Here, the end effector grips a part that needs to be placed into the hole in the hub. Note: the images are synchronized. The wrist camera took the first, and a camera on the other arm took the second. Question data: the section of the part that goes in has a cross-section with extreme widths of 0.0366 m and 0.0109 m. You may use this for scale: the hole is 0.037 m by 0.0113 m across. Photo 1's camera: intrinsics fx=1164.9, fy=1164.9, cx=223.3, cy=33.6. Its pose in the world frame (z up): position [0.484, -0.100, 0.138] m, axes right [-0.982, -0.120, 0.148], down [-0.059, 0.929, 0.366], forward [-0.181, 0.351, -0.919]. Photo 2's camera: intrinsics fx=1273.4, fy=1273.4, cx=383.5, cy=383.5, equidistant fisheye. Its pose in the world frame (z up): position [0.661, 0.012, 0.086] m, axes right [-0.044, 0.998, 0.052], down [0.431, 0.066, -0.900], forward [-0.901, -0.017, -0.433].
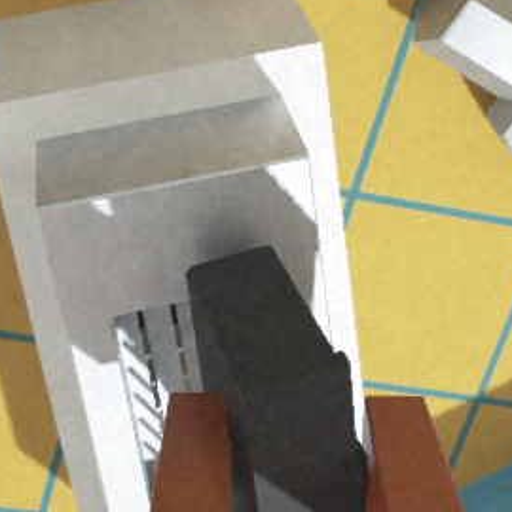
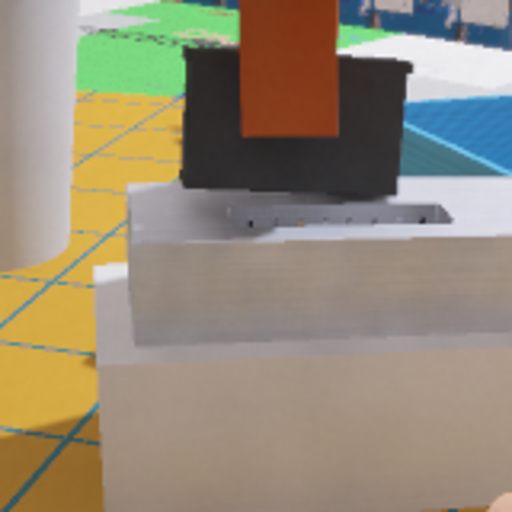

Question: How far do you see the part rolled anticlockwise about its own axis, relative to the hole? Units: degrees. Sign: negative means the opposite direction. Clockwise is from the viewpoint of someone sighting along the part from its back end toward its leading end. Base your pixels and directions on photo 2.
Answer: -1.1
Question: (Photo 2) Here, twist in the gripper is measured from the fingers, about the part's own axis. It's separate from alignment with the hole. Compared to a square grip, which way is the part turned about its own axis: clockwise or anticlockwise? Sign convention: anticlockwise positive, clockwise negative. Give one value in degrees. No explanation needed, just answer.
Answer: 7.4
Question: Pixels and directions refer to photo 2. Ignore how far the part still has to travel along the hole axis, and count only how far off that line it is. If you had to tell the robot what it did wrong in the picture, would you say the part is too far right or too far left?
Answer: I'd say it's too far left.
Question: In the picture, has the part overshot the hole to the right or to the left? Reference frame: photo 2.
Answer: It has overshot to the left.
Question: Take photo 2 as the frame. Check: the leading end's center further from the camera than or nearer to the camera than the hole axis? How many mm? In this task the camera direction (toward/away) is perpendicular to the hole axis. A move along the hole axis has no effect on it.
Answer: Further, 7.7 mm
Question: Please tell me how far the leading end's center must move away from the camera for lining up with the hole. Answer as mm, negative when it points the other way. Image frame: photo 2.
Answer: -7.7
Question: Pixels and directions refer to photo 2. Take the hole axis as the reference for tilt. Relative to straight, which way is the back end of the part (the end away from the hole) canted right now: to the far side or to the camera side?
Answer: Far side
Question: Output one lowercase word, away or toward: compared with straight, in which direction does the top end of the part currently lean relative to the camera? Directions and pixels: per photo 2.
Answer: away
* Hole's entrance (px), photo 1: (178, 427)
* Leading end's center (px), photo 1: (243, 374)
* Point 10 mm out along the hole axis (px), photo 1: (187, 484)
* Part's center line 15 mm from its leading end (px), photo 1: (285, 460)
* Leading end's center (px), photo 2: (287, 188)
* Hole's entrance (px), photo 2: (340, 214)
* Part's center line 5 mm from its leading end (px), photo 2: (289, 159)
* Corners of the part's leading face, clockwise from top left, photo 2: (179, 179), (385, 188), (398, 198), (182, 189)
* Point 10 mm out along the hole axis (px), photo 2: (343, 156)
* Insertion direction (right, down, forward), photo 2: [-0.05, 0.90, 0.43]
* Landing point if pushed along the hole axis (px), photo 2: (287, 198)
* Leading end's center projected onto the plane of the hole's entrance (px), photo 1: (241, 364)
